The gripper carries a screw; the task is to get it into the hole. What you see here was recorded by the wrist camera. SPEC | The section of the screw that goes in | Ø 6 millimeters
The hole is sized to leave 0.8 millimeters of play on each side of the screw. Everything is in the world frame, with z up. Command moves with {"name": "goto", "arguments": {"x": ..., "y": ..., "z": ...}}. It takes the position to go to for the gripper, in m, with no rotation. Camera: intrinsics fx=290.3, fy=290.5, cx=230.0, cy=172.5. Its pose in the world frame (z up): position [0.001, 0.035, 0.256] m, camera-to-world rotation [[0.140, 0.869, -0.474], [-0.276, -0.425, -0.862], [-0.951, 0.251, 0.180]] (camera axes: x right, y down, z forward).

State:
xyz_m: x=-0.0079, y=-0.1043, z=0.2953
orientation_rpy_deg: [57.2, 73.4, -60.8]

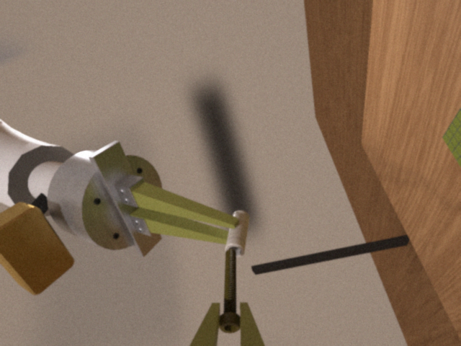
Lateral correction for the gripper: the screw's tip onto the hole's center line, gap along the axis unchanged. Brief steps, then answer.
Now at x=-0.0079, y=-0.1043, z=0.2953
Move by x=0.0020, y=-0.0031, z=-0.0005
x: -0.0079 + 0.0020 = -0.0059
y: -0.1043 - 0.0031 = -0.1074
z: 0.2953 - 0.0005 = 0.2948
So: {"name": "goto", "arguments": {"x": -0.0059, "y": -0.1074, "z": 0.2948}}
